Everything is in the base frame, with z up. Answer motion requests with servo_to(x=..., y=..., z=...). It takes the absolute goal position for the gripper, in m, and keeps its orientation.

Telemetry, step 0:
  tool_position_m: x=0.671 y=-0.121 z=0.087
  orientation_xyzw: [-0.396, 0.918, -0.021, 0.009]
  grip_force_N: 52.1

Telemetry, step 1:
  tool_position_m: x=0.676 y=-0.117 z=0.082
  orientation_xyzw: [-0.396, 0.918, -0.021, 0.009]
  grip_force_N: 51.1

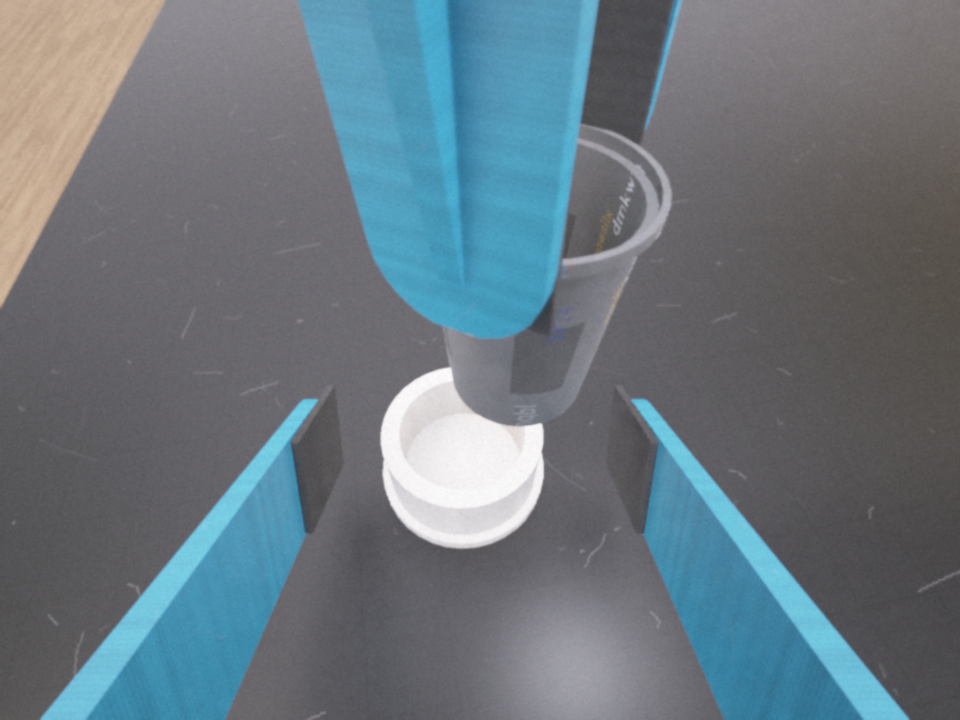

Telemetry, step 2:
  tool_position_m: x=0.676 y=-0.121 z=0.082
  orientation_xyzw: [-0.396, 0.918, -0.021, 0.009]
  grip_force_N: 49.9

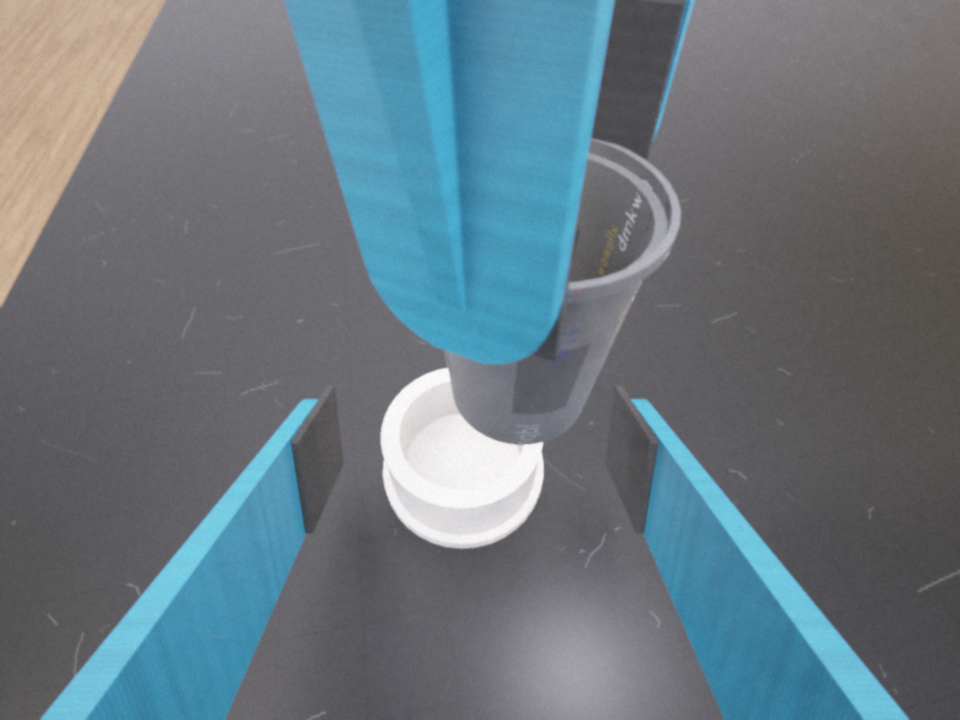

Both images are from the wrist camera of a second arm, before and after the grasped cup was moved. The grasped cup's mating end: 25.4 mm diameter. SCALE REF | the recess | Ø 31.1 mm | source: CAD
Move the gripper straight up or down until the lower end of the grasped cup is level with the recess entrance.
servo_to(x=0.676, y=-0.121, z=0.054)
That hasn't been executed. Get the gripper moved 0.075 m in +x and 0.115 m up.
servo_to(x=0.751, y=-0.121, z=0.197)
